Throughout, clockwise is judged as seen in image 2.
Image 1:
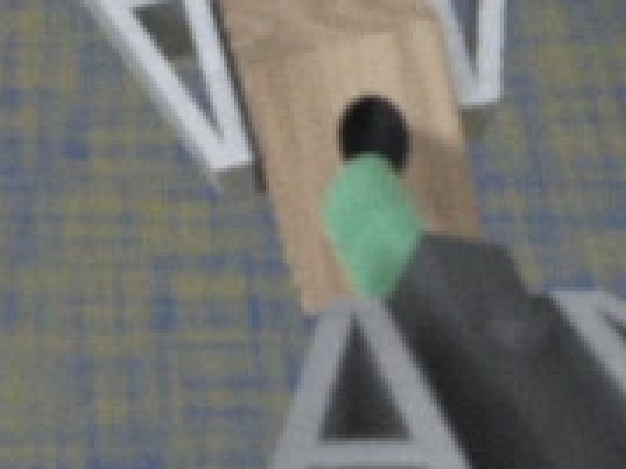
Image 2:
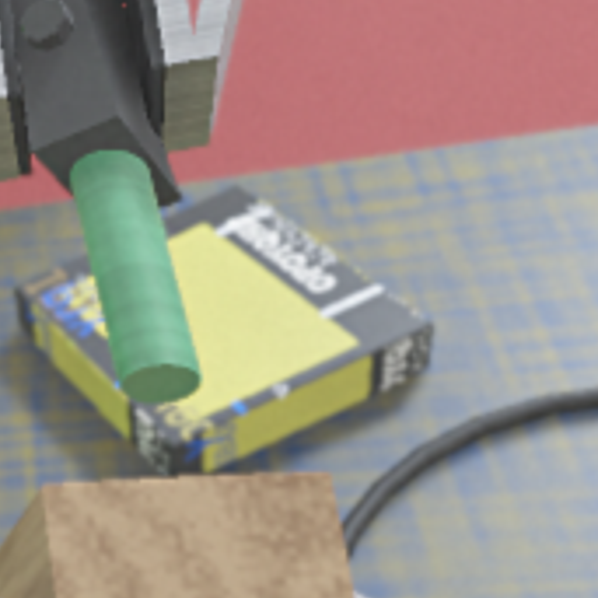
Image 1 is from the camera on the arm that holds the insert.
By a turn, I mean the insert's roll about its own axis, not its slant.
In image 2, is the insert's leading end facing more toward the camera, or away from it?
Toward
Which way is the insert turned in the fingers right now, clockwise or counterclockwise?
Counterclockwise
